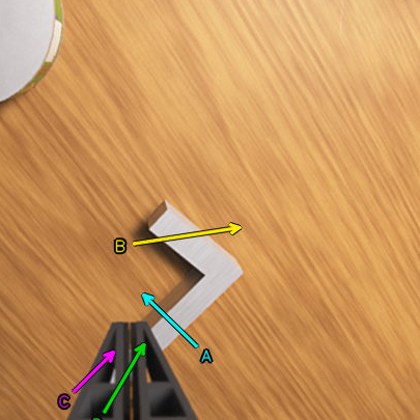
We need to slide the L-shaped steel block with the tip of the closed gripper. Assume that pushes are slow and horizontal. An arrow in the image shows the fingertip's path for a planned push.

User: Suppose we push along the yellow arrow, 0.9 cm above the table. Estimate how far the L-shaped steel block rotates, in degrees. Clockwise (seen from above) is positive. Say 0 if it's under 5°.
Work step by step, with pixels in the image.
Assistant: The push goes from (134, 243) to (239, 227).
In the image, it goes mostly right.
The center of mass is at (172, 296).
The push's line passes above the center of mass.
Pushing right, above the center of mass, turns it clockwise.
Answer: 44
